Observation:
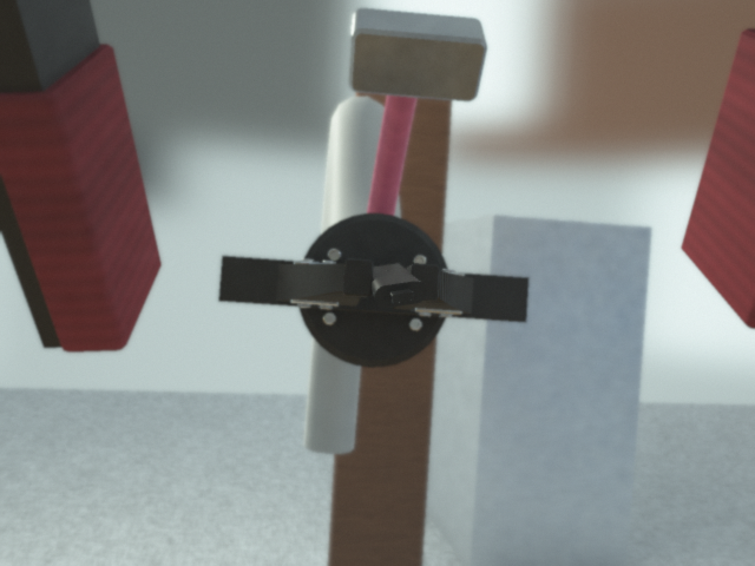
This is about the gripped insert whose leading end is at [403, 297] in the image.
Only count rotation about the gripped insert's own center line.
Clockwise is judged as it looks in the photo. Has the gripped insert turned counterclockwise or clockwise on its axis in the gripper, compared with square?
Counterclockwise

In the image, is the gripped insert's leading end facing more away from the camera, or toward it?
Toward
